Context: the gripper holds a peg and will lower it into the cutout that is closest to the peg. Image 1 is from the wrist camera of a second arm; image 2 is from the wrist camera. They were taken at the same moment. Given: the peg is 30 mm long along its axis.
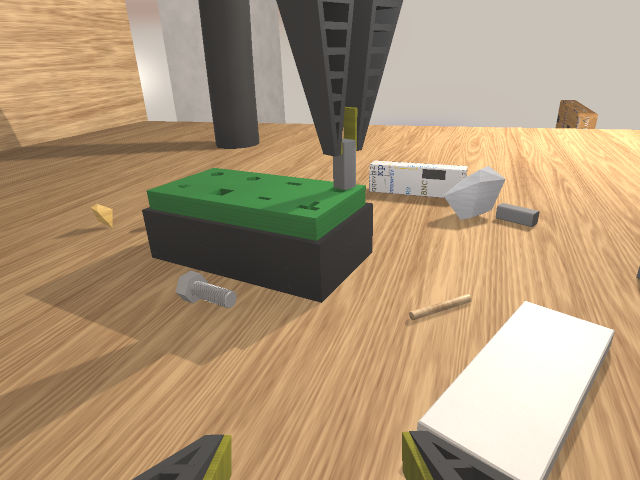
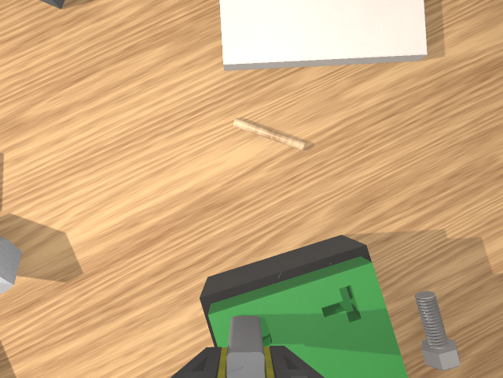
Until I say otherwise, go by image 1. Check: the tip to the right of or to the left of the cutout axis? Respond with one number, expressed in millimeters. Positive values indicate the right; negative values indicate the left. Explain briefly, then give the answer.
Tip at [344, 186], cutout at [338, 189]
Gap along the axis ≈ 1.3 mm
Pushed straight in, it lands at [344, 188]
Its miss has a component of 6.1 px to the right
Scale that way ≈ 1.54 px/mm
Offset = 6.1 / 1.54 = 4.0 mm
Final answer: +4.0

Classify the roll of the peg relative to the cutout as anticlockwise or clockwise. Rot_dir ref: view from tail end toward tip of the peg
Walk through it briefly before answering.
Across its tip, its midline runs from [338, 185] to [351, 188]
Matched to the cutout, that would run from [336, 185] to [352, 187]
So it's rolled about 17° clockwise
Final answer: clockwise
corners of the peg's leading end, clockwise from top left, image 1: [332, 187], [344, 183], [356, 186], [345, 190]
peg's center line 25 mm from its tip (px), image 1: [344, 147]
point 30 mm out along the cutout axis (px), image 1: [337, 142]
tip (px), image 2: [245, 330]
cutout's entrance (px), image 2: [254, 334]
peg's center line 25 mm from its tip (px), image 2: [245, 363]
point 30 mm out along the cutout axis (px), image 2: [258, 375]
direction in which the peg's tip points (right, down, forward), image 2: [-0.01, 0.00, 1.00]
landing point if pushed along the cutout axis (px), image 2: [245, 329]

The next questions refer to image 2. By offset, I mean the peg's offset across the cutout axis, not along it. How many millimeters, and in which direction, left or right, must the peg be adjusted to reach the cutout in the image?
3.4 mm, right

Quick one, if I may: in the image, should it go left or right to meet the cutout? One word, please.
right
